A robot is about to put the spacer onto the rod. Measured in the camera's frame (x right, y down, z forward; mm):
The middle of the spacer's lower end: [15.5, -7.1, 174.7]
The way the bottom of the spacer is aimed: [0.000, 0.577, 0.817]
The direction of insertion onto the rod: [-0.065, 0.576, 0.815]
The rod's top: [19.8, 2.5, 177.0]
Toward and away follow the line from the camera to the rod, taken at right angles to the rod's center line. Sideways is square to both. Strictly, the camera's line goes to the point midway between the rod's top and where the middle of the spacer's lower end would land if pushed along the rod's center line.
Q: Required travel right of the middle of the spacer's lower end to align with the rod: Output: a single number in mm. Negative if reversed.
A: 6.3
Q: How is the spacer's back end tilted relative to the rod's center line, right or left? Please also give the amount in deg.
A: left, 4°
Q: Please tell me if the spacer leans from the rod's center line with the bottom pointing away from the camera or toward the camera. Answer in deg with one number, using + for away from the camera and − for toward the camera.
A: 1
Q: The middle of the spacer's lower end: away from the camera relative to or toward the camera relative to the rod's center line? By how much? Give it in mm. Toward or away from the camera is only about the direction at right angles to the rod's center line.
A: away, 5.0 mm
